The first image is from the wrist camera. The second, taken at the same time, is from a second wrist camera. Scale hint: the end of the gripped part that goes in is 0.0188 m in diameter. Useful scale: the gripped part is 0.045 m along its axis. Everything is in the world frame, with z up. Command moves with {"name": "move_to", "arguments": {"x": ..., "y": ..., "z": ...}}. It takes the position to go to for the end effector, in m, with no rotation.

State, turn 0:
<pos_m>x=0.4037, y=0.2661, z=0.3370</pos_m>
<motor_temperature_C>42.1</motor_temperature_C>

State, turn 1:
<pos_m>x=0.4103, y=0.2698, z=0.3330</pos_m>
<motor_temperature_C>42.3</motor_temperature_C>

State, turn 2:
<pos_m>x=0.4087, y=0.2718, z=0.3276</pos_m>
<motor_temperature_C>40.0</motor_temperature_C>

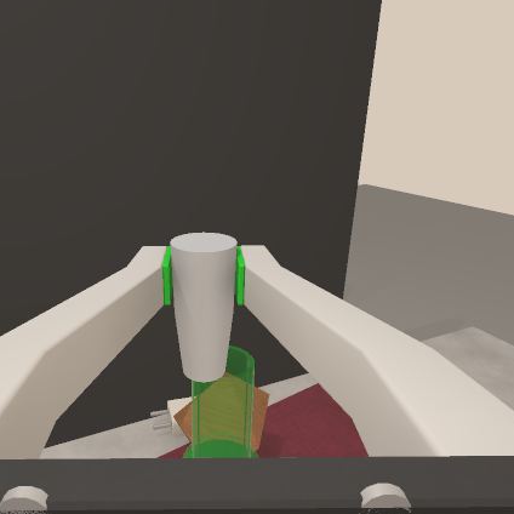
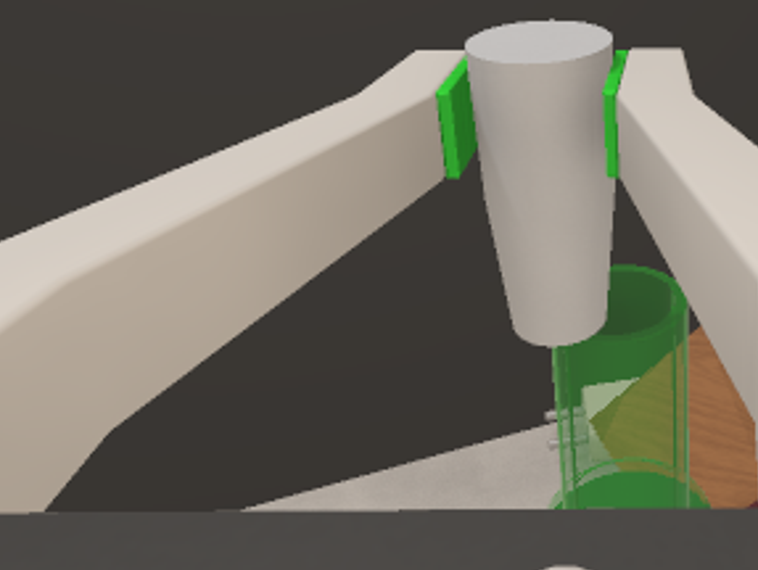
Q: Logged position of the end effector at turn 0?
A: x=0.4037, y=0.2661, z=0.3370

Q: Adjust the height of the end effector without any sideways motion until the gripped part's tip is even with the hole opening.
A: {"name": "move_to", "arguments": {"x": 0.4087, "y": 0.2718, "z": 0.3200}}
